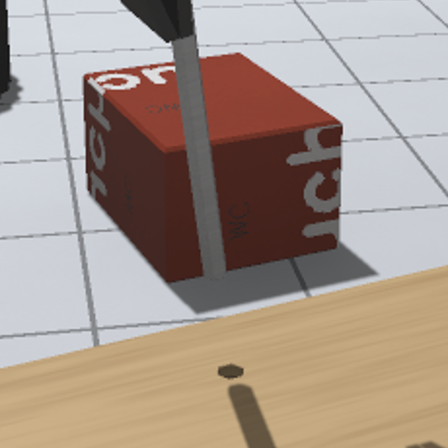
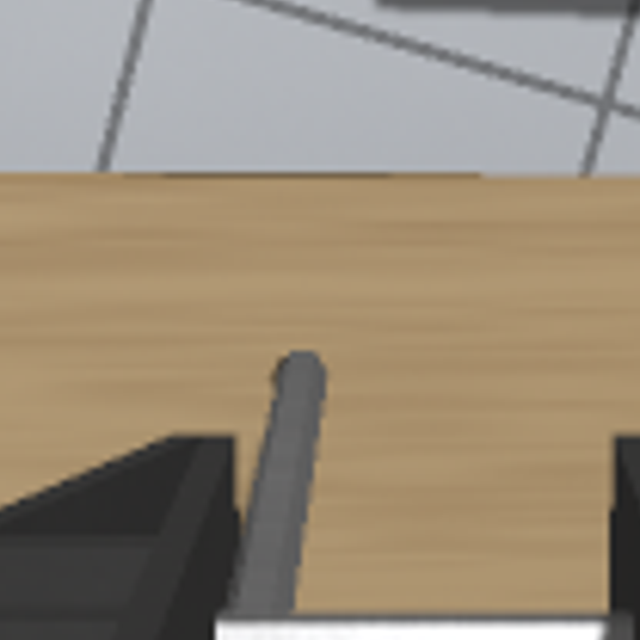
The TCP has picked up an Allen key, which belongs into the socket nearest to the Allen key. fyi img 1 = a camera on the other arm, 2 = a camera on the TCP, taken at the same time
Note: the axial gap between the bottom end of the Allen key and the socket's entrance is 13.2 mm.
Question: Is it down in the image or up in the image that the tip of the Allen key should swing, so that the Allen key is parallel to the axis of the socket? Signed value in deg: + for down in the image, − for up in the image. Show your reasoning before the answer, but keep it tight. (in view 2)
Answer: Tip at [303, 372]
30 mm back along its center line: [278, 505]
If it were straight, that would be at [370, 449]
The difference has a component of 54.6 px down in the image
At about 18.61 px/mm, that's 54.6 / 18.61 = 2.9 mm
Its back end leans asin(2.9 / 30) = 6° that way, so its tip points up in the image
Answer: +6

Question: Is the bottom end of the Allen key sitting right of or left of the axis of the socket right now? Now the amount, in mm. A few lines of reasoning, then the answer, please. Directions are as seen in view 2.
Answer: Tip at [303, 372], socket at [295, 381]
Gap along the axis ≈ 13.2 mm
Pushed straight in, it lands at [280, 346]
Its miss has a component of 14.4 px left
Scale that way ≈ 14.47 px/mm
Offset = 14.4 / 14.47 = 1.0 mm
Answer: left, 1.0 mm

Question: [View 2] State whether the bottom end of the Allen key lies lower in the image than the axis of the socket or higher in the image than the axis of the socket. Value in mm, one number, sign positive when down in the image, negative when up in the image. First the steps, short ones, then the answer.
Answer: Tip at [303, 372], socket at [295, 381]
Gap along the axis ≈ 13.2 mm
Pushed straight in, it lands at [280, 346]
Its miss has a component of 35.2 px up in the image
Scale that way ≈ 14.48 px/mm
Offset = 35.2 / 14.48 = 2.4 mm
Answer: -2.4

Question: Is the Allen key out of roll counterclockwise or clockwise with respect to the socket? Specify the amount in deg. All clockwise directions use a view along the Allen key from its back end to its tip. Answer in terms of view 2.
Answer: Can't tell exactly from this view: probably between 19 degrees clockwise and 10 degrees counterclockwise. A closer look or another angle would help.

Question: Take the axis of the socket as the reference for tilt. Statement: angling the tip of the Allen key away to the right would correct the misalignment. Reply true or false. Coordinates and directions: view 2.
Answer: false

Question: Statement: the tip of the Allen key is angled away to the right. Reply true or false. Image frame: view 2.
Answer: true

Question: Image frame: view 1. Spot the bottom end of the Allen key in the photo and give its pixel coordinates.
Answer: [215, 273]

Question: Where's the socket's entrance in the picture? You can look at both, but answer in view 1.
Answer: [230, 371]

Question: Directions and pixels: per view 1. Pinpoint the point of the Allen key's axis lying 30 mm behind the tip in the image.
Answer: [187, 66]

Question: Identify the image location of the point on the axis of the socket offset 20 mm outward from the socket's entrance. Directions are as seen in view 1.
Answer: [230, 230]

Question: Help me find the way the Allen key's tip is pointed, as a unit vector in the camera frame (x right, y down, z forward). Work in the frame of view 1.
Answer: [0.10, 0.88, 0.47]

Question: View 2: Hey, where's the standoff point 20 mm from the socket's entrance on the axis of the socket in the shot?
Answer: [332, 426]

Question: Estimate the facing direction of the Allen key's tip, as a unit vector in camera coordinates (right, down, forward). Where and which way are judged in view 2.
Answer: [0.00, -0.32, 0.95]

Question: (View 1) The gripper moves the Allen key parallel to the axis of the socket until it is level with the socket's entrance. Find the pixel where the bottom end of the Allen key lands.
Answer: [215, 364]
